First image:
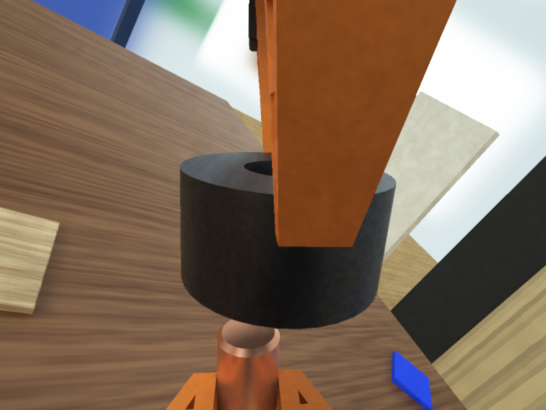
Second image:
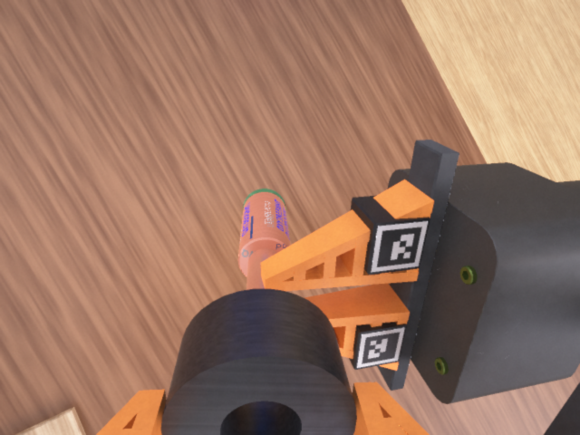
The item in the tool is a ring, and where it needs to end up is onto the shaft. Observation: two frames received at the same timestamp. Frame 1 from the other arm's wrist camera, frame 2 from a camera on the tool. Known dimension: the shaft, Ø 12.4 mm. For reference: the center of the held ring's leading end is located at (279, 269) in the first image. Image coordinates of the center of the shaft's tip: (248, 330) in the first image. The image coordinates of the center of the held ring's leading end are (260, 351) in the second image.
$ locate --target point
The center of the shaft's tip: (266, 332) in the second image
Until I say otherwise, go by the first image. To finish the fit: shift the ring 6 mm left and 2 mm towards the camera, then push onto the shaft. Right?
Yes. It's already straight, so go ahead.
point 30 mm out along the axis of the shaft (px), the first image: (251, 179)
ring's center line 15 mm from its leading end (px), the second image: (261, 408)
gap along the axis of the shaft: 12 mm
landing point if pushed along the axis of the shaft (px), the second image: (260, 316)
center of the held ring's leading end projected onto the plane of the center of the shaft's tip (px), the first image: (276, 325)
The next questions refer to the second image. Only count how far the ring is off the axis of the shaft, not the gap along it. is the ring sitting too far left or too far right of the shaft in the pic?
too far left
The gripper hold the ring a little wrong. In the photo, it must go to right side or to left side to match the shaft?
Right side
